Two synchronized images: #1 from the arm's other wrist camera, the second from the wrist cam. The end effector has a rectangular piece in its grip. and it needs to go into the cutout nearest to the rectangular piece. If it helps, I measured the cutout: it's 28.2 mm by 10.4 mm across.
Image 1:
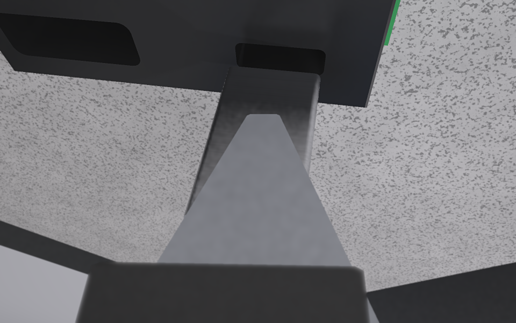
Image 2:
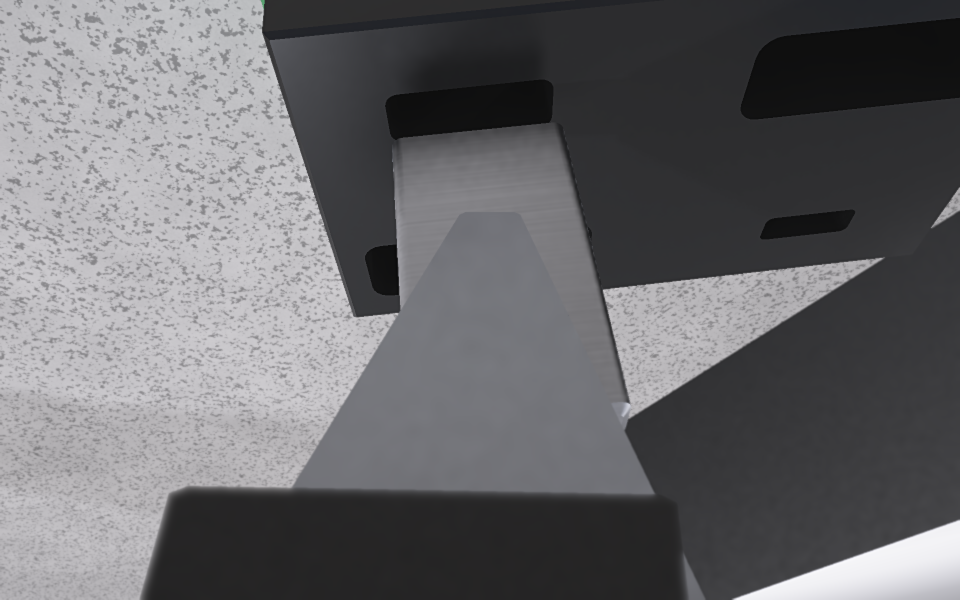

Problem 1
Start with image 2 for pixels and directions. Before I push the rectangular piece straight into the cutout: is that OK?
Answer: Yes. It's lined up and straight, so slide it straight in.
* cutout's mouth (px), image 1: (279, 59)
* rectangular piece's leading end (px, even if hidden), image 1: (274, 79)
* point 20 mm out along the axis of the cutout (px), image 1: (269, 106)
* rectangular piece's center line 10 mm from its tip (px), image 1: (269, 103)
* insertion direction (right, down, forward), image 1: [0.18, -0.81, 0.55]
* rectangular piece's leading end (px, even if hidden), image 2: (478, 147)
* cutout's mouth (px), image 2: (470, 111)
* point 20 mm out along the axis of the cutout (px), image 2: (483, 198)
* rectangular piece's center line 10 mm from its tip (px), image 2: (484, 192)
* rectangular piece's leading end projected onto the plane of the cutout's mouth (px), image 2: (472, 111)
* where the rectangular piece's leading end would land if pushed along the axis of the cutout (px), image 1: (278, 59)
